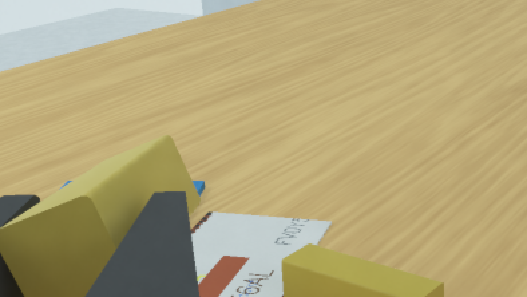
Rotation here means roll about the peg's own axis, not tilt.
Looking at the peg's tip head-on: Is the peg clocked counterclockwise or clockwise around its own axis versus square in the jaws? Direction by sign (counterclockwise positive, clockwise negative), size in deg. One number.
-21
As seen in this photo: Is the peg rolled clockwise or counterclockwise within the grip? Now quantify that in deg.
Counterclockwise, 21°
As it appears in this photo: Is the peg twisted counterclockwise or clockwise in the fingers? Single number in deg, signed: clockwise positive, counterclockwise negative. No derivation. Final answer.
-21
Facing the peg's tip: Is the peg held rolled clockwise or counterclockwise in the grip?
Clockwise
